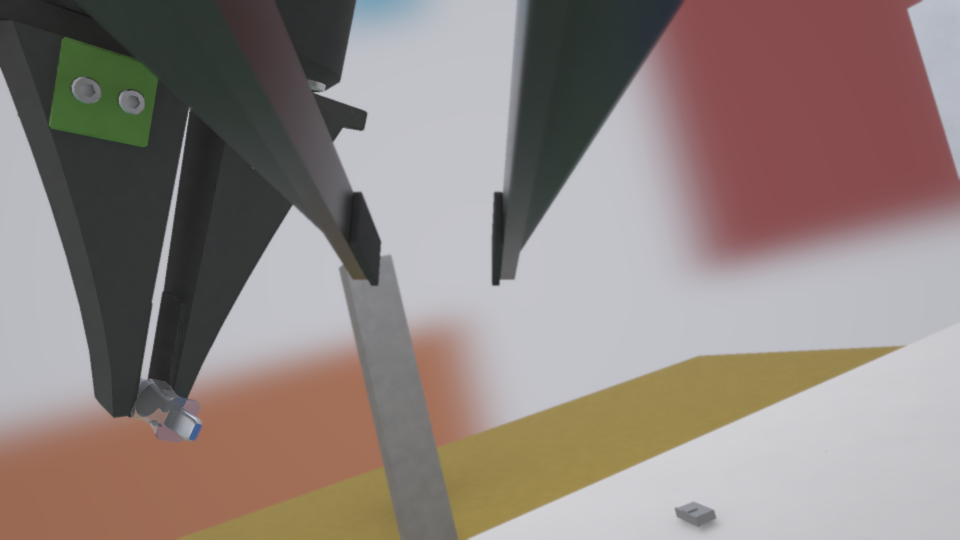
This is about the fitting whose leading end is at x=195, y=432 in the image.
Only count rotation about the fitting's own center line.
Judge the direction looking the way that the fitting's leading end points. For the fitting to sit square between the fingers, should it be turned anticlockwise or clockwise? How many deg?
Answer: clockwise, 18°
